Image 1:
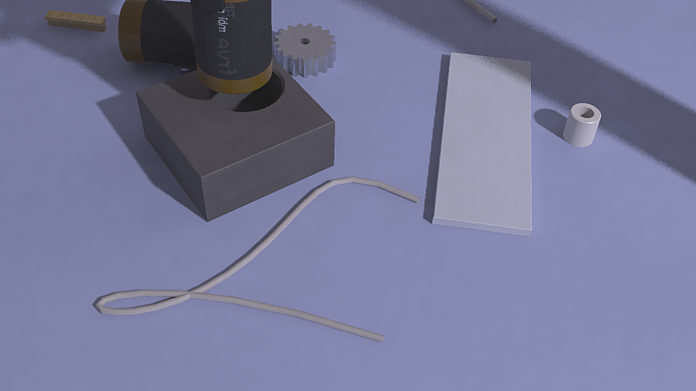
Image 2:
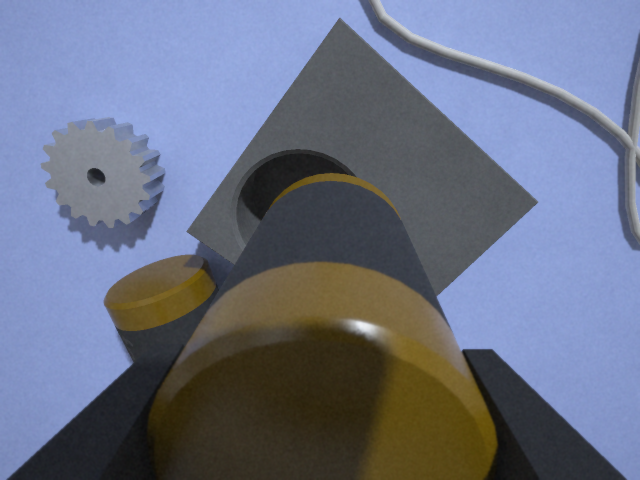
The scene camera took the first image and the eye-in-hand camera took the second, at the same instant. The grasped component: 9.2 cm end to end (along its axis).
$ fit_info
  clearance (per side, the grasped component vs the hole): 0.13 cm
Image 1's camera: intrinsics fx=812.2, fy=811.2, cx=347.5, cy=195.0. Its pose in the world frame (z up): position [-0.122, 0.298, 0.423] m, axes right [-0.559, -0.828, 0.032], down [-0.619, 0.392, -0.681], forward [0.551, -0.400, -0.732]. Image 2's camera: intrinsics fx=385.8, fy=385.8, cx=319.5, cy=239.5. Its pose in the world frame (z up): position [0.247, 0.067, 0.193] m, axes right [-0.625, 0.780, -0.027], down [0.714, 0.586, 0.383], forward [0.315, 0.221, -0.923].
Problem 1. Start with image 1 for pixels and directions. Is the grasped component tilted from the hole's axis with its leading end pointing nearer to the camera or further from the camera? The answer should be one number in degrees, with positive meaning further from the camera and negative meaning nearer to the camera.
-1
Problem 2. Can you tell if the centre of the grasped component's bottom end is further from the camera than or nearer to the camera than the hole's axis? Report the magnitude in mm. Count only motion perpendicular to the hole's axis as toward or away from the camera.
Nearer, 11.4 mm
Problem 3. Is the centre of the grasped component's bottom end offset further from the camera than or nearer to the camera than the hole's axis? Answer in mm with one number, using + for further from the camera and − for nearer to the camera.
-11.4
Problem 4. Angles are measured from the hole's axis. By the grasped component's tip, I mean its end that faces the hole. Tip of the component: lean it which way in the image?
Right
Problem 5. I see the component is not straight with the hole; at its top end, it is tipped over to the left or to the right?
It is tipped to the right.
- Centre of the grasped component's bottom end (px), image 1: (234, 72)
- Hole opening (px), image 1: (245, 85)
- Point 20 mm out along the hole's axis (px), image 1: (243, 63)
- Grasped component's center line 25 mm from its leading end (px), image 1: (233, 43)
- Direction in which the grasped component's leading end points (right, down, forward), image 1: [-0.06, 0.69, 0.72]
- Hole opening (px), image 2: (300, 220)
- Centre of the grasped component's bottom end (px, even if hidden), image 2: (331, 242)
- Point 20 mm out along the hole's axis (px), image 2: (296, 238)
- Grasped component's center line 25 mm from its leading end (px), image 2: (330, 272)
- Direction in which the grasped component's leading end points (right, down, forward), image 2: [0.05, -0.37, 0.93]
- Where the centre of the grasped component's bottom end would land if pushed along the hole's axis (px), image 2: (331, 222)
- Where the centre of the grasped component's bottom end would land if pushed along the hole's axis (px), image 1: (237, 96)
